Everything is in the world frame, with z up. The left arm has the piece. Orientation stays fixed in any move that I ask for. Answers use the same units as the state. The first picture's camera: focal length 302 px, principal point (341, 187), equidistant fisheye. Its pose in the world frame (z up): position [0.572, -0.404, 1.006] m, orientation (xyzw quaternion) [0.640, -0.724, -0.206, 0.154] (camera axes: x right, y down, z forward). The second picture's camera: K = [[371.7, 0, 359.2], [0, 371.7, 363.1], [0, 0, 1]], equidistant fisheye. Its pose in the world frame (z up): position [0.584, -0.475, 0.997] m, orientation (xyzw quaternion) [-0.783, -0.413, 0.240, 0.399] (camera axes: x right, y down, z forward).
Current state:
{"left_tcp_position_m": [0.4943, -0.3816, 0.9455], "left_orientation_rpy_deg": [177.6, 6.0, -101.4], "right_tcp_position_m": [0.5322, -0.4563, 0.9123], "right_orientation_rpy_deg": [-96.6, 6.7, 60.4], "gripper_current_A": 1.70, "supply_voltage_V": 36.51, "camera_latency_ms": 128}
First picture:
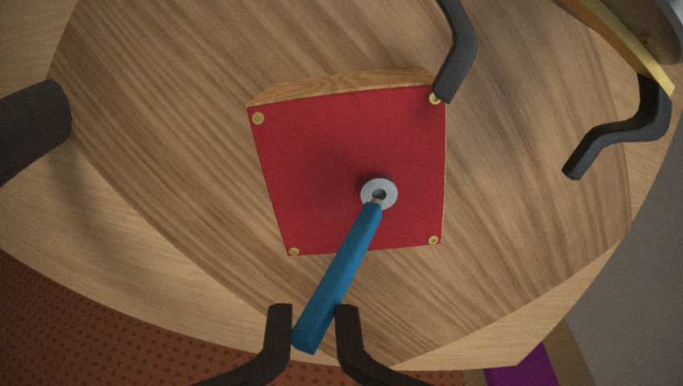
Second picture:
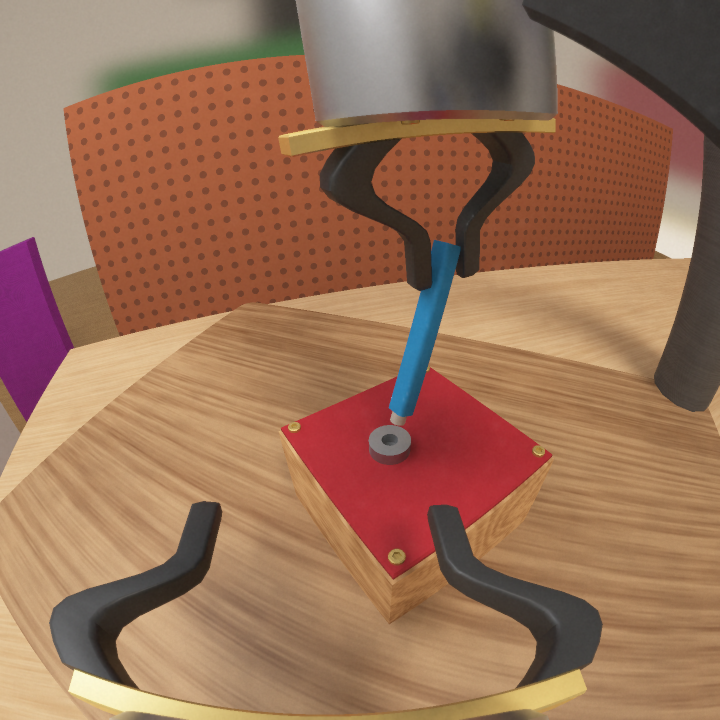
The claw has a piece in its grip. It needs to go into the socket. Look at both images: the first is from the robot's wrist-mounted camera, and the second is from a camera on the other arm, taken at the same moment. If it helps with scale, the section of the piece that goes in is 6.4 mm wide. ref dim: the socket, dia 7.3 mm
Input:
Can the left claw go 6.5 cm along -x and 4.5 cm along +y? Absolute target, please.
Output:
[0.4293, -0.3366, 0.9455]

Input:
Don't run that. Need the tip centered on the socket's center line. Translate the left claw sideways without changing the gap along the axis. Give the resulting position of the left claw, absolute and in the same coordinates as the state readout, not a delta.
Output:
[0.4914, -0.3833, 0.9455]
